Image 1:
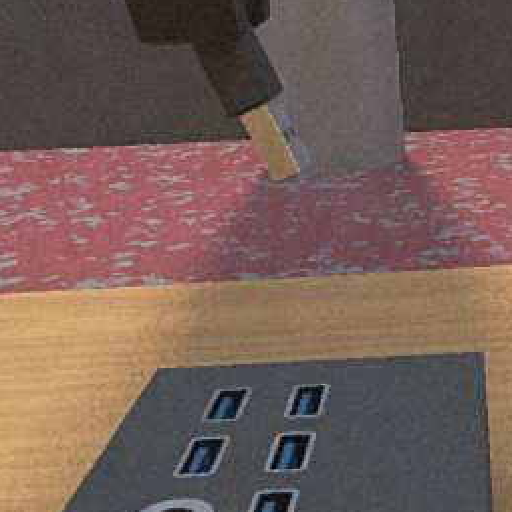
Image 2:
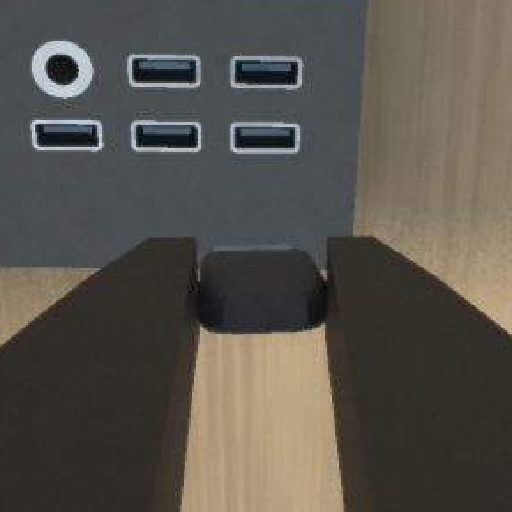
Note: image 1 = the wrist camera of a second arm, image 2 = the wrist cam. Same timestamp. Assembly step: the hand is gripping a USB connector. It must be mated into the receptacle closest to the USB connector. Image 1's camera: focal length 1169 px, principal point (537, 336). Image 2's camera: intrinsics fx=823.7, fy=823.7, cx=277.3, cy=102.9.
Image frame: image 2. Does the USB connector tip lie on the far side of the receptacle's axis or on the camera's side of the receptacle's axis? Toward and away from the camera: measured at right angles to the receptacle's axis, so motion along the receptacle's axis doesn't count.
far side
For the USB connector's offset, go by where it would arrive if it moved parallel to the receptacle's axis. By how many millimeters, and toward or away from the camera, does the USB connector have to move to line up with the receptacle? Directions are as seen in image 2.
2.5 mm toward the camera.
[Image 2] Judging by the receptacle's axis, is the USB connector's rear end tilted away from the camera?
no
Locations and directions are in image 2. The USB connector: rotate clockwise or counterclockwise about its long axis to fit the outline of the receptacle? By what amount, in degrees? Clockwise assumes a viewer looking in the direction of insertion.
clockwise, 1°
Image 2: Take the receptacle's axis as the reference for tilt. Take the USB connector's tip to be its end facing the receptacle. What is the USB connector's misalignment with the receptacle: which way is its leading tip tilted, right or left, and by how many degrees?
Left, 3 degrees
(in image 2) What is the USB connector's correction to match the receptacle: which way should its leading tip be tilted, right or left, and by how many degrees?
Right, 3 degrees
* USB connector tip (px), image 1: (293, 172)
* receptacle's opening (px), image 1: (307, 400)
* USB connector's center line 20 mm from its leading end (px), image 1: (233, 57)
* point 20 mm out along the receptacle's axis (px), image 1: (294, 293)
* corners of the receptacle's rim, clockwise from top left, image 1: (298, 387), (326, 385), (317, 414), (287, 416)
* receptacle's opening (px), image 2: (264, 137)
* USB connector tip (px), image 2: (253, 259)
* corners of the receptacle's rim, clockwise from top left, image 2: (234, 126), (296, 126), (295, 149), (234, 148)
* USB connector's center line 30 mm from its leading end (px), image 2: (263, 306)
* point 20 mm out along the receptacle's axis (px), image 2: (265, 183)
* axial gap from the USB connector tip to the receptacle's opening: 41.4 mm
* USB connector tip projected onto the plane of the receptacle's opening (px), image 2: (255, 148)
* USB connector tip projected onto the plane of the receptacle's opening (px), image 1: (320, 404)
